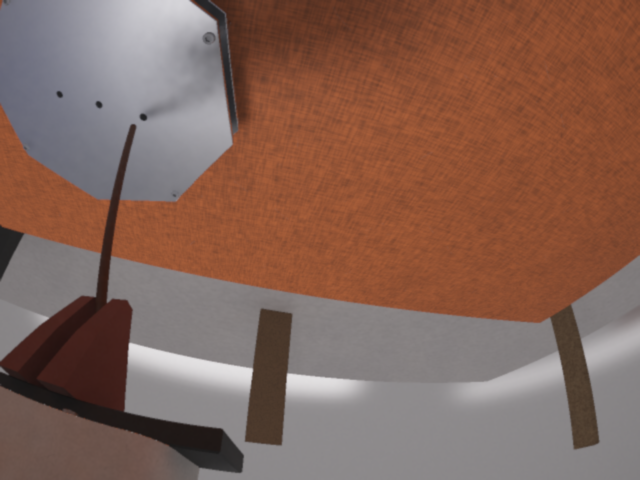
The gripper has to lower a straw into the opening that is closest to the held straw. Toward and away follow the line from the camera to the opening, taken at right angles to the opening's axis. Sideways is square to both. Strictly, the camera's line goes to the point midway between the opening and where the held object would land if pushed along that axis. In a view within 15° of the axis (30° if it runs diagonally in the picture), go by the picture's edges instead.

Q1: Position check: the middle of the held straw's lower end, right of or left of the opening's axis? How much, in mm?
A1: Left, 1.5 mm
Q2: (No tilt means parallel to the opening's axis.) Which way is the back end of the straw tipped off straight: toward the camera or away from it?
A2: The back end is tipped toward the camera.
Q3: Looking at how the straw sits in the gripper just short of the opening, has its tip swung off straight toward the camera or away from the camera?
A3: Its tip has swung 17° away from the camera.
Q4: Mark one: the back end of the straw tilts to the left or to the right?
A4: right
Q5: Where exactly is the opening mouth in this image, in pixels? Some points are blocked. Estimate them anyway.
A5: (143, 117)
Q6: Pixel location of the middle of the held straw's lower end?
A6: (133, 126)
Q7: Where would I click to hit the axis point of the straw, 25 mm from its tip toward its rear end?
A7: (127, 147)
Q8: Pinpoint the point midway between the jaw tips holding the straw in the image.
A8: (106, 301)
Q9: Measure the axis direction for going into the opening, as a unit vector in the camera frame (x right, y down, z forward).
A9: [0.04, -0.80, 0.60]
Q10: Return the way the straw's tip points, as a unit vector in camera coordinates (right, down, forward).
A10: [-0.30, -0.74, 0.60]
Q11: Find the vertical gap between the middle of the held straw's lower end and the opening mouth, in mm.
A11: 10.6 mm
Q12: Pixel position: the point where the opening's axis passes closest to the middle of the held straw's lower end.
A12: (136, 126)
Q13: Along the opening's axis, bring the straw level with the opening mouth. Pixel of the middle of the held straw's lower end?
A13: (140, 117)
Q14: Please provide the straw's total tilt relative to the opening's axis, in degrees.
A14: 20 degrees
